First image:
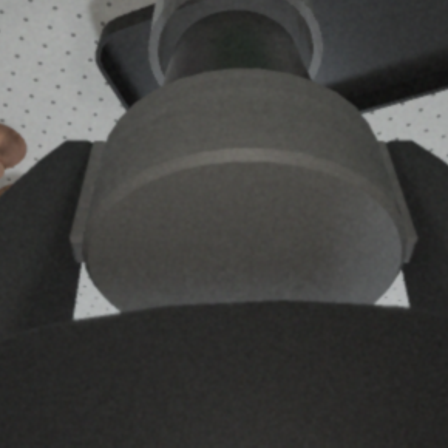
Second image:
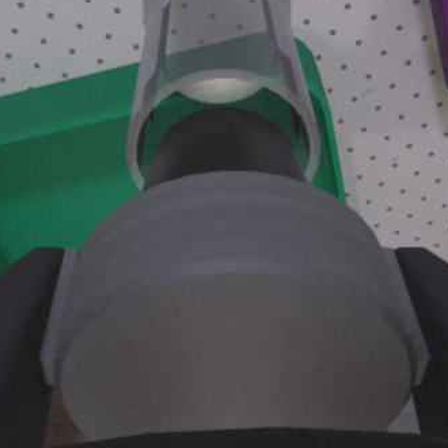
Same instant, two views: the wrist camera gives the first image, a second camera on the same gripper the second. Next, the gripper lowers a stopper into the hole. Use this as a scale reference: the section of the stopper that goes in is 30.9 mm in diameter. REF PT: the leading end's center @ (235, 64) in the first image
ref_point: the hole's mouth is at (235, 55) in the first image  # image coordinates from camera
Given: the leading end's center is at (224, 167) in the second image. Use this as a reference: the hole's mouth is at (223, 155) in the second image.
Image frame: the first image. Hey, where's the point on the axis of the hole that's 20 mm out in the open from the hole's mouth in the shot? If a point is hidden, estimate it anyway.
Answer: (238, 120)
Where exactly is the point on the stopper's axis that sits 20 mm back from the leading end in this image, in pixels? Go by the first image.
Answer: (238, 133)
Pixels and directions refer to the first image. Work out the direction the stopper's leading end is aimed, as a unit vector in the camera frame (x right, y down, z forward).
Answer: [0.00, -0.61, 0.79]
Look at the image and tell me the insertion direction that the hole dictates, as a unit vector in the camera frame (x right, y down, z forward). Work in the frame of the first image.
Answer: [0.00, -0.61, 0.80]
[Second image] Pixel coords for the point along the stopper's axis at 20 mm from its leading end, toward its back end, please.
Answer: (227, 244)
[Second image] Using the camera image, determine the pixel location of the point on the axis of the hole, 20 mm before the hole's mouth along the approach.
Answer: (226, 230)
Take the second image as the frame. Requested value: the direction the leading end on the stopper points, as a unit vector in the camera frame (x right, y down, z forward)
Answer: [0.00, -0.60, 0.80]
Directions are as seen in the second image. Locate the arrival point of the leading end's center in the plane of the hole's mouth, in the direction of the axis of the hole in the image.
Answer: (223, 156)
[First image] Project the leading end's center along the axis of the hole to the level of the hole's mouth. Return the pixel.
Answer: (234, 54)
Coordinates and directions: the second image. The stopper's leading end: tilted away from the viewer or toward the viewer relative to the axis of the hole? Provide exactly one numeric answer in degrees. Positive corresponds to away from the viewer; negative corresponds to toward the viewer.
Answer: 0
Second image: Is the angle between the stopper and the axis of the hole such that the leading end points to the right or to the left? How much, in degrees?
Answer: 0 degrees
